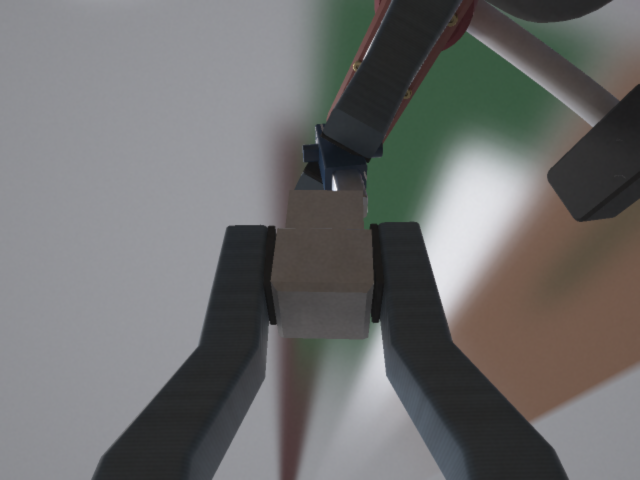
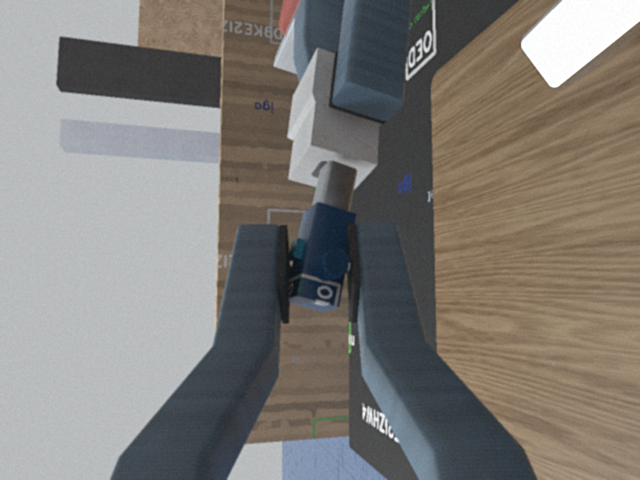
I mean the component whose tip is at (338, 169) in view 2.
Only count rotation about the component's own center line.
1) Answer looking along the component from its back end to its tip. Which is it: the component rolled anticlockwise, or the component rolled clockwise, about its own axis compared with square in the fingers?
clockwise
